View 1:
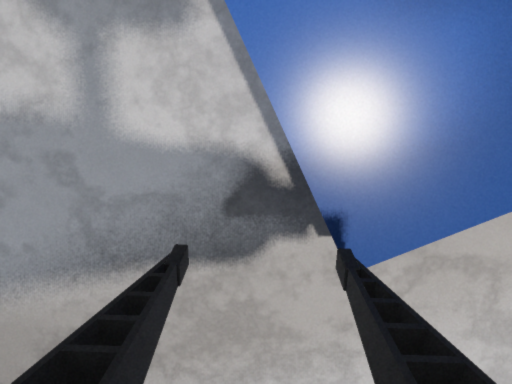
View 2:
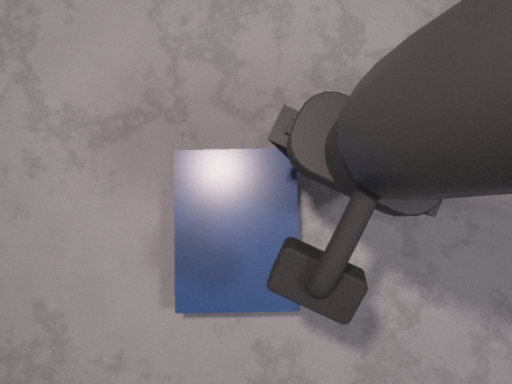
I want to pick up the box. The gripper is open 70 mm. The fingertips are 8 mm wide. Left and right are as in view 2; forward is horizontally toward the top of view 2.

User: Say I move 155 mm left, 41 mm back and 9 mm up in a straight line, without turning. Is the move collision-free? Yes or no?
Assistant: Yes
